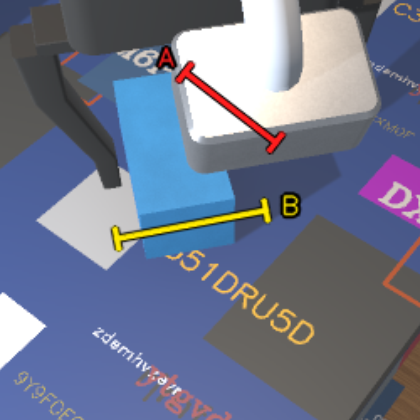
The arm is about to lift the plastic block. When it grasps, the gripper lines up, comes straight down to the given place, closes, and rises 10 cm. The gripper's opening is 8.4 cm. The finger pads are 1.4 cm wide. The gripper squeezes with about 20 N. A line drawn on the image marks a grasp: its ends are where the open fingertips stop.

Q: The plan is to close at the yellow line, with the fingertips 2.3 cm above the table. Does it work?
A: Yes
